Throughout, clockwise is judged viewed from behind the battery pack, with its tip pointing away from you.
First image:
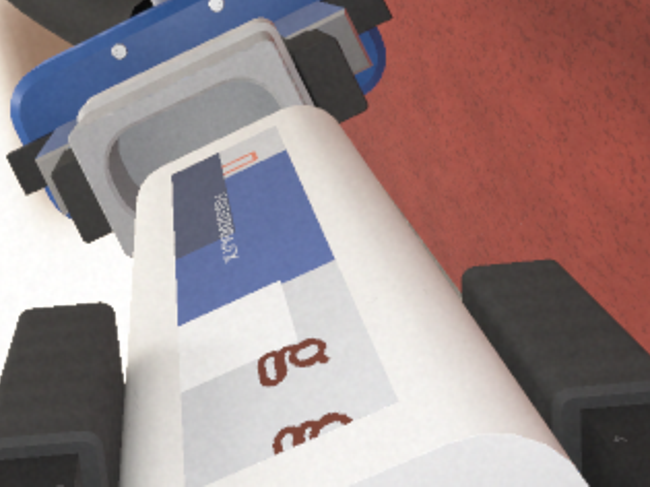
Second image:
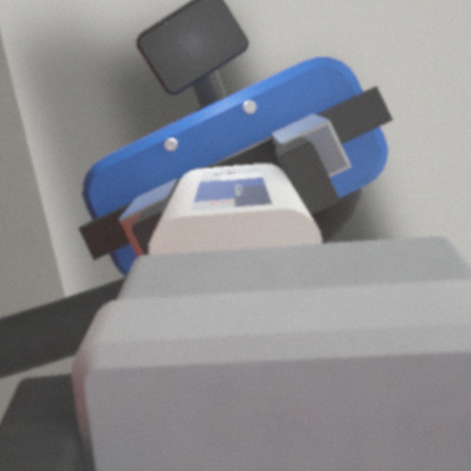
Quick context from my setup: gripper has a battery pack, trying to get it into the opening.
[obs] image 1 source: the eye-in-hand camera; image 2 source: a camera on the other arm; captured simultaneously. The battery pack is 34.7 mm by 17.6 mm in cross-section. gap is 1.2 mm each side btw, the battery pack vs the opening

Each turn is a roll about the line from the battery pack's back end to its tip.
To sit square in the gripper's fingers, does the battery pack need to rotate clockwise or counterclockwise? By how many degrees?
clockwise, 20.6 degrees
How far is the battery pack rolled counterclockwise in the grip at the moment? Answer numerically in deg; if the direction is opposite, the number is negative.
+20.6
